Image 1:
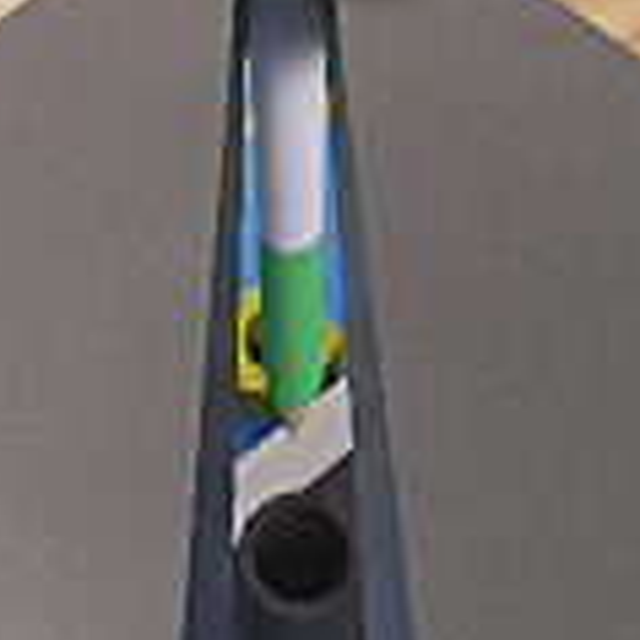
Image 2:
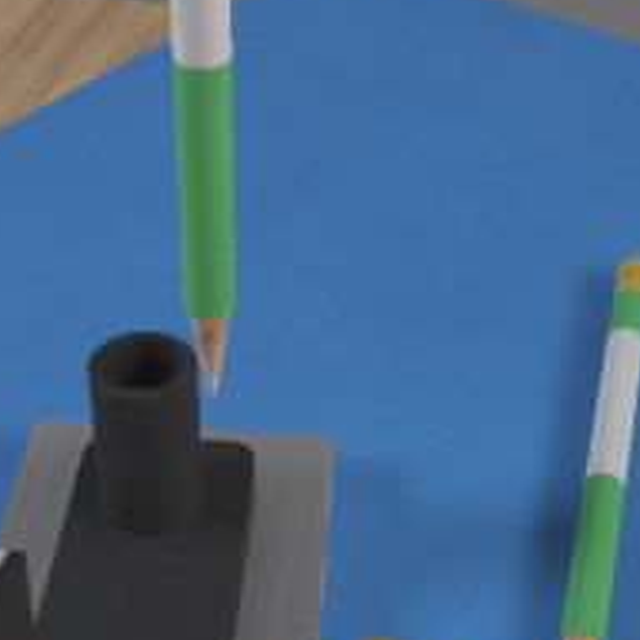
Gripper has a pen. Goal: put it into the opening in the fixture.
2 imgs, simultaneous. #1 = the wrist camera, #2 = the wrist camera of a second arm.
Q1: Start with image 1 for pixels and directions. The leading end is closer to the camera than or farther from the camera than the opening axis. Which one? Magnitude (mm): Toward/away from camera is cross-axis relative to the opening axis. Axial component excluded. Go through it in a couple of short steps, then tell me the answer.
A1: Image 1: leading end at (294, 440), opening at (300, 552)
Image 2: leading end at (212, 395), opening at (142, 362)
Let g be the gap along the axis, d the offset away from image 1's camera, and s the offset to the right in image 1
s ≈ -0.6 mm
In image 1 it looks 14.6 mm out along the axis: 0.35 g + 0.94 d = 14.6
In image 2 it looks -5.7 mm out along the axis: 0.78 g - 0.47 d - 0.4 s = -5.7
Solving: g = 1.4 mm, d = 15.0 mm
So: farther, 15.0 mm

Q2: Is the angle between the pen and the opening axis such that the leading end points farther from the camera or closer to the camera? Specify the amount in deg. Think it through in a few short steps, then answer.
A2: Leading end at (294, 440)
50 mm back along its center line: (290, 256)
If it were straight, that would be at (290, 256)
The difference has a component of 0.0 px closer to the camera
At about 7.6 px/mm, that's 0.0 / 7.6 = 0.0 mm
Its top leans asin(0.0 / 50) = 0° that way
So: 0 deg

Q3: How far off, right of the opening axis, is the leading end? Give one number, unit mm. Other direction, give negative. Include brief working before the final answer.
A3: Leading end at (294, 440), opening at (300, 552)
Gap along the axis ≈ 1.5 mm
Pushed straight in, it lands at (294, 444)
Its miss has a component of 4.4 px left
Scale that way ≈ 7.32 px/mm
Offset = 4.4 / 7.32 = 0.6 mm
So: -0.6
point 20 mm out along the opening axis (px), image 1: (299, 492)
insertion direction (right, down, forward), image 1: [0.00, 0.66, 0.75]
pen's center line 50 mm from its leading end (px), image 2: (203, 104)
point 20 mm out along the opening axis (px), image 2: (135, 258)
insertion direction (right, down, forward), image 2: [-0.02, 0.78, 0.62]
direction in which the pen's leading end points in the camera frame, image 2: [-0.02, 0.78, 0.62]
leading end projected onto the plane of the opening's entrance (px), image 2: (212, 403)
